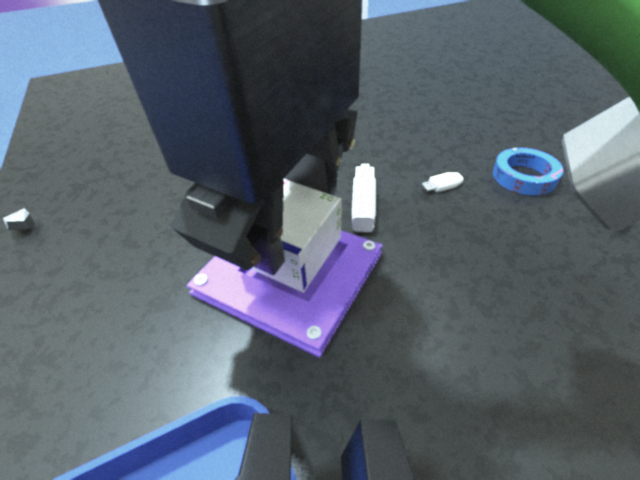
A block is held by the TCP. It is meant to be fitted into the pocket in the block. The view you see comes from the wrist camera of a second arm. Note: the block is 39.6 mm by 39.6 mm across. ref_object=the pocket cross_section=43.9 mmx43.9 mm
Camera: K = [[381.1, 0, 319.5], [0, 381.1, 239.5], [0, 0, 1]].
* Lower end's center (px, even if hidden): (290, 250)
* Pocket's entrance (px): (294, 257)
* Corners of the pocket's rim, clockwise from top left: (282, 220), (348, 244), (308, 301), (237, 270)
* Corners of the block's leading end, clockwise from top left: (279, 215), (339, 238), (303, 291), (239, 262)
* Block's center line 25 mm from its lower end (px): (285, 216)
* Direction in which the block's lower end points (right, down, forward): [0.04, 0.66, 0.75]
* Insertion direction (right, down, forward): [0.04, 0.71, 0.70]
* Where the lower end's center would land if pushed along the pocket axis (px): (291, 260)
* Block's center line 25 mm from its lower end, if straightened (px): (285, 214)

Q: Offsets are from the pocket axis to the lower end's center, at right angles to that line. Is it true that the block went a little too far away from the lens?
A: No

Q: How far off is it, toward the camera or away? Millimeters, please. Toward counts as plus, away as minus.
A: +2 mm

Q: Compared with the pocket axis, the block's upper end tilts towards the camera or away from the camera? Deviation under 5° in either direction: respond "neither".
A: neither
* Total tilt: 3.9°
